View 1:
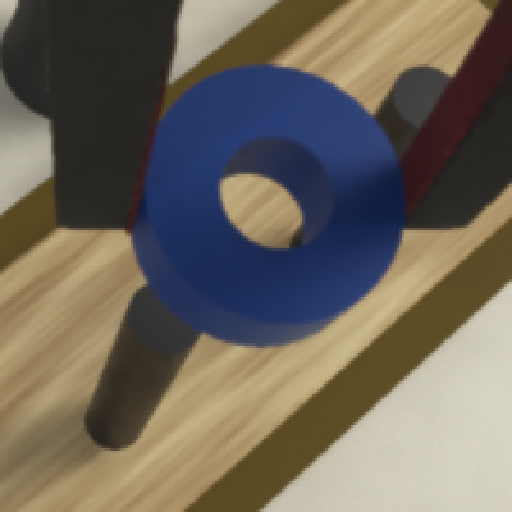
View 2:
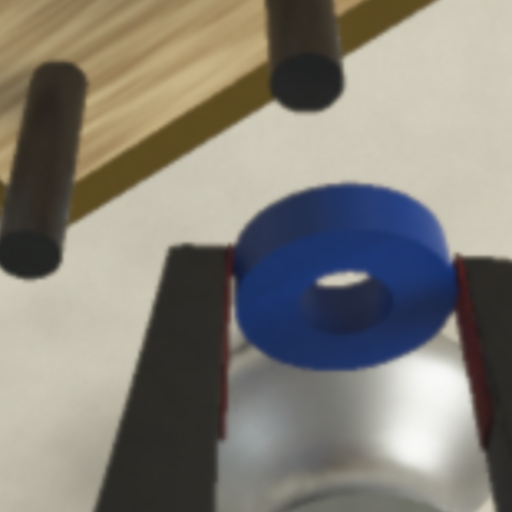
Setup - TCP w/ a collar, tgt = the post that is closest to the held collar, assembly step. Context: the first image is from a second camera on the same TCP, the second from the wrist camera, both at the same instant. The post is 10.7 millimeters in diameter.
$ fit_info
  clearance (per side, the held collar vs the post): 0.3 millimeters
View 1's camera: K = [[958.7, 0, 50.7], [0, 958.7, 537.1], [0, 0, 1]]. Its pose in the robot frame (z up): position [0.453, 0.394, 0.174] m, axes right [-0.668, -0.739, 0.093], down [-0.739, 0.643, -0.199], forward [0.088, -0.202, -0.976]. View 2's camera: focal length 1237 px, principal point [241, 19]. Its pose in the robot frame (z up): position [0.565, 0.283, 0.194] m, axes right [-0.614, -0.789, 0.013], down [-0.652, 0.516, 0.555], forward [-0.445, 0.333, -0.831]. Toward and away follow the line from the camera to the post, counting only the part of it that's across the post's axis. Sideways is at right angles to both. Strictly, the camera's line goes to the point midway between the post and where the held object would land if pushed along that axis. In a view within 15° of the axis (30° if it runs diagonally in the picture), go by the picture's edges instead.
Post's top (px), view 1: [166, 316]
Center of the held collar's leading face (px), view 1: [251, 226]
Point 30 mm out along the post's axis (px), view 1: [226, 193]
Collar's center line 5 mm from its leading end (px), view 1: [268, 203]
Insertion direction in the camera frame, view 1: [-0.09, 0.20, 0.98]
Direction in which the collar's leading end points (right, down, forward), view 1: [-0.13, 0.12, 0.98]
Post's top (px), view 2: [307, 84]
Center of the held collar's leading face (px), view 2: [338, 255]
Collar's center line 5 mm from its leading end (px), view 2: [343, 288]
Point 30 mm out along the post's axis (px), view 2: [321, 233]
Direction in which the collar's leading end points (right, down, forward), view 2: [-0.04, -0.62, 0.78]
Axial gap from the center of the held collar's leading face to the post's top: 30 mm
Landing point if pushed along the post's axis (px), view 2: [322, 104]
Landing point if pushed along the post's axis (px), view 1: [185, 341]
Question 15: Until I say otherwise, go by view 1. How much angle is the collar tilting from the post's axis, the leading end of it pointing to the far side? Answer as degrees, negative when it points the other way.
+3
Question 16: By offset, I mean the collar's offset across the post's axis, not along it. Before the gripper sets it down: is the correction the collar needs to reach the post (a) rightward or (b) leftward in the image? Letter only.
b
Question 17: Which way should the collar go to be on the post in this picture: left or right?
left
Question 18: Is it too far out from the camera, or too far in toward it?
Too far in toward the camera, 2 mm.
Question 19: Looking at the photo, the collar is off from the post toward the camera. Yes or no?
Yes
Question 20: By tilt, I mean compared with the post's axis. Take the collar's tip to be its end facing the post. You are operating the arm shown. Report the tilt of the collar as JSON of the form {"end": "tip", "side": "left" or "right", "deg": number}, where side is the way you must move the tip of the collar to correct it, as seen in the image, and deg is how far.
{"end": "tip", "side": "right", "deg": 4}
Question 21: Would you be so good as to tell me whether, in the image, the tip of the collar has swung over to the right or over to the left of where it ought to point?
It has swung 4° over to the left.
